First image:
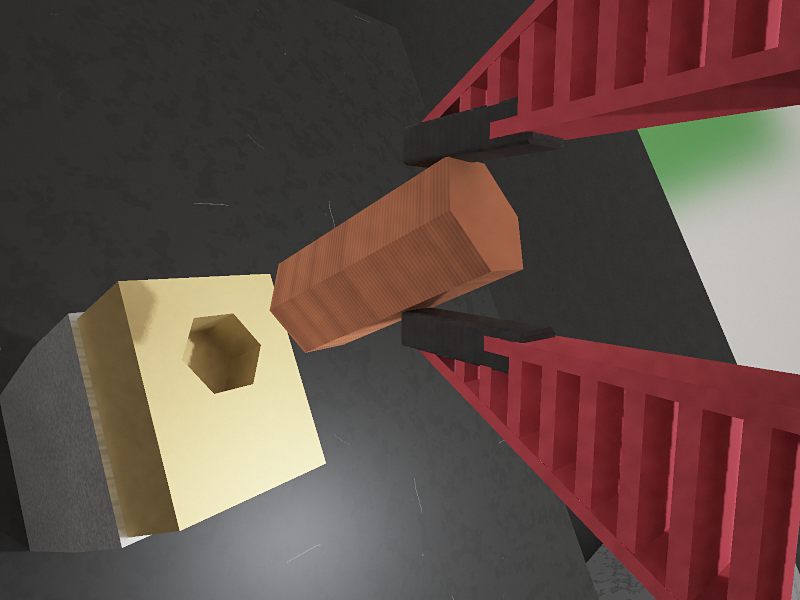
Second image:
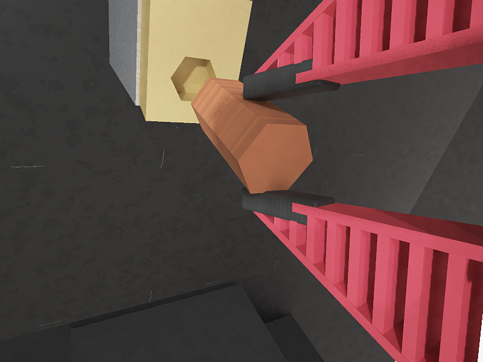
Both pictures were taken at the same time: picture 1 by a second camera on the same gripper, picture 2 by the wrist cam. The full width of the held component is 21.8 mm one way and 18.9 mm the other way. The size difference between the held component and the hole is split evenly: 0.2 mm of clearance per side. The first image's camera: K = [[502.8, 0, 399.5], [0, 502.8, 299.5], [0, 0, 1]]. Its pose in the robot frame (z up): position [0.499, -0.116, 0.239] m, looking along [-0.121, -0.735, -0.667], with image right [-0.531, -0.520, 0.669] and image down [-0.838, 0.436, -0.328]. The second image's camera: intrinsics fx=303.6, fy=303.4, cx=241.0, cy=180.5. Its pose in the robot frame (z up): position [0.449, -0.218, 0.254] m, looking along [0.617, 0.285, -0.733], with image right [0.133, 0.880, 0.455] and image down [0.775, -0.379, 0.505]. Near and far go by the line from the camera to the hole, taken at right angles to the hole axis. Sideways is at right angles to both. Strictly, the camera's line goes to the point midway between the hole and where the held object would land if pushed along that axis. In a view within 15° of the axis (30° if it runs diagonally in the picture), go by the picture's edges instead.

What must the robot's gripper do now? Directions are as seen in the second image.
It's lined up and straight, so push it straight in.
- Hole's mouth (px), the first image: [224, 351]
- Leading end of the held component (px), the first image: [312, 305]
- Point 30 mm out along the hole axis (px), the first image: [296, 313]
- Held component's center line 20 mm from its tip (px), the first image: [379, 270]
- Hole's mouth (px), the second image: [195, 80]
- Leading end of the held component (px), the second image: [220, 105]
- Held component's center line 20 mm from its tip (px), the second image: [240, 125]
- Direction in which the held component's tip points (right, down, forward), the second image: [-0.38, -0.51, 0.77]
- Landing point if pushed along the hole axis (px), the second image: [195, 80]
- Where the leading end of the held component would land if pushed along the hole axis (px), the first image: [224, 351]
